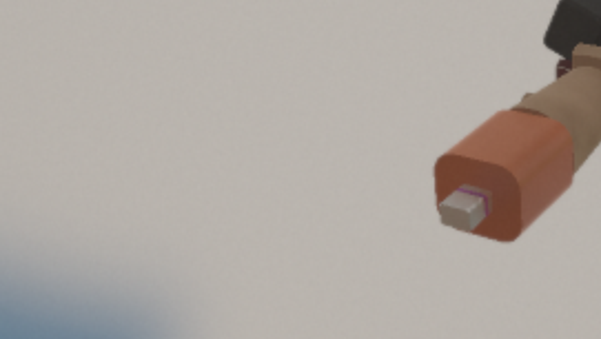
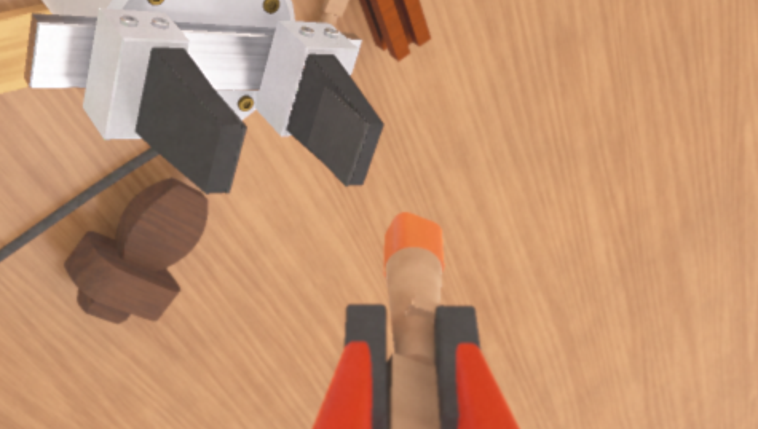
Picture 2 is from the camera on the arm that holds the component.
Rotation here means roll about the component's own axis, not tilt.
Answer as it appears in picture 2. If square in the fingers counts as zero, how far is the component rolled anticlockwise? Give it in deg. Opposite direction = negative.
-23

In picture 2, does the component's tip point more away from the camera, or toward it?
away

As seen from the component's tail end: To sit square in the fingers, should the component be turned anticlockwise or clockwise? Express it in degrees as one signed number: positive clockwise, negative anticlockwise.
-23
